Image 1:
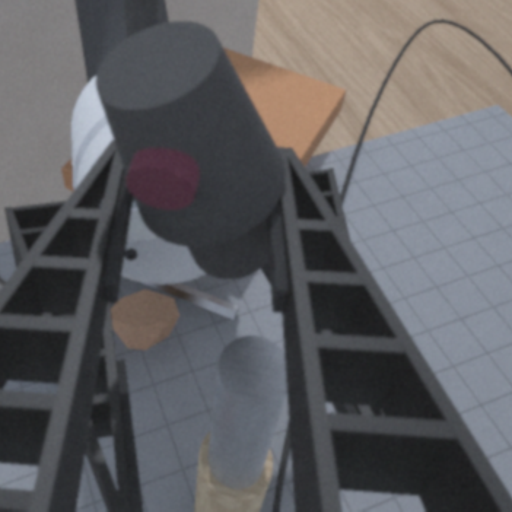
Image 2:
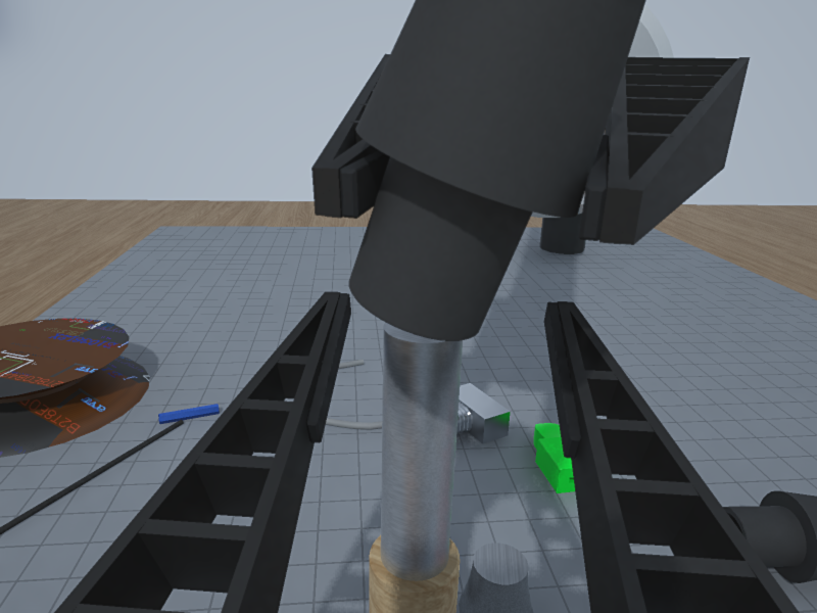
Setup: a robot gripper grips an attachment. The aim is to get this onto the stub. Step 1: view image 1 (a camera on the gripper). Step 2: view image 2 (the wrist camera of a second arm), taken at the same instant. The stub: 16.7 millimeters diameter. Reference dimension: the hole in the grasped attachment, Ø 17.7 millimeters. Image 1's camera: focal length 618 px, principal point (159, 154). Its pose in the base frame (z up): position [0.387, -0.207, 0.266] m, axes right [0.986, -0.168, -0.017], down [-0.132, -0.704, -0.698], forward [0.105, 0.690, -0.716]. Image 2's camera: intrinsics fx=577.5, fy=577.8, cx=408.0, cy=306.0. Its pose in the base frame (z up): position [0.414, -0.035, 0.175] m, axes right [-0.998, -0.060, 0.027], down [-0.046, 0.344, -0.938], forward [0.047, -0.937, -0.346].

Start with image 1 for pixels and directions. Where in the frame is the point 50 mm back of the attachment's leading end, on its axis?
(168, 91)
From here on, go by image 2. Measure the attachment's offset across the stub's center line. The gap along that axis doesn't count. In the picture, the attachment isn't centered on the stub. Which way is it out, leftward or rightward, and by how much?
Leftward, 2 mm
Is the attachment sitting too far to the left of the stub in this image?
Yes
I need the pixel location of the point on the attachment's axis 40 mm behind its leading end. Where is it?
(516, 42)
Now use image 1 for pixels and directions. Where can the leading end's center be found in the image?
(234, 240)
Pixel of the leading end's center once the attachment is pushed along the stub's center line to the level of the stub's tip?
(230, 273)
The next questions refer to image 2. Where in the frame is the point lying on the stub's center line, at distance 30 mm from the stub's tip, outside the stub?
(429, 181)
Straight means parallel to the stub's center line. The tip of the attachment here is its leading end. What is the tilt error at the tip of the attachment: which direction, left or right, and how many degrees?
Left, 18°
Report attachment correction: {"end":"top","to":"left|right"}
{"end":"top","to":"left"}
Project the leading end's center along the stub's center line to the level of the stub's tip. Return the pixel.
(412, 385)
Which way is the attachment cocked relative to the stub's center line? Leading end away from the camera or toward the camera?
away
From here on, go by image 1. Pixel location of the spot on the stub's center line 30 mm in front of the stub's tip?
(268, 300)
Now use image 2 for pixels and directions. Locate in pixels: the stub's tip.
(423, 326)
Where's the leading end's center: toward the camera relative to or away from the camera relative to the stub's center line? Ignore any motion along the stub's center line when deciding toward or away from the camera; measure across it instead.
toward
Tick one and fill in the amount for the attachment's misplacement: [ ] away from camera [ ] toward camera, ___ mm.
Toward camera, 26 mm
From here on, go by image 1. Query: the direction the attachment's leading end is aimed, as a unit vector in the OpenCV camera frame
[0.33, 0.66, 0.68]
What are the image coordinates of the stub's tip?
(254, 368)
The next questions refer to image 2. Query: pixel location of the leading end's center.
(414, 304)
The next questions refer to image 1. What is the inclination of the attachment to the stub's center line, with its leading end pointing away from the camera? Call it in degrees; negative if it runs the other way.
5
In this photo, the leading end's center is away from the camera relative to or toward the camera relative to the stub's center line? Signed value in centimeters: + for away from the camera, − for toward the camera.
2.4
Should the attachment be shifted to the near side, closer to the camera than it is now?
Yes
